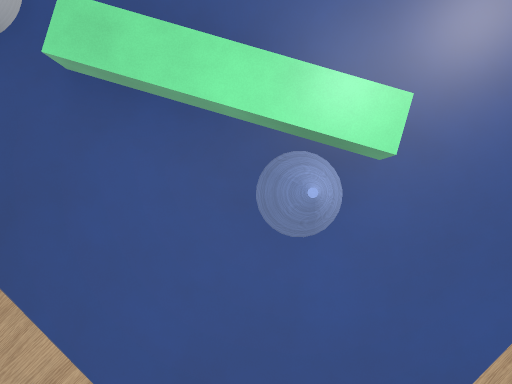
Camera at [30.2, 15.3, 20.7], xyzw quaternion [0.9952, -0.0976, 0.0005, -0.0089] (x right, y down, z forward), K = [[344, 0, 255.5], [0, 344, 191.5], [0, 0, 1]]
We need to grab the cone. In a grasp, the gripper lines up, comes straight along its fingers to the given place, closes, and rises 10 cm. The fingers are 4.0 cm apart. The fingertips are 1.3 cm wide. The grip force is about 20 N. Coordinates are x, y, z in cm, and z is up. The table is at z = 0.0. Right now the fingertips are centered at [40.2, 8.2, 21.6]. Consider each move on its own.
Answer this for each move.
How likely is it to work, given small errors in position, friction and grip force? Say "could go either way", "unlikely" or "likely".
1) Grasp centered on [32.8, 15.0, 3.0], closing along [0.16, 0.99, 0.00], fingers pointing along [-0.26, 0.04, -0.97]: could go either way
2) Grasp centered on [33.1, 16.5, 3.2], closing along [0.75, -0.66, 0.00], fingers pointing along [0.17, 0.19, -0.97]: unlikely
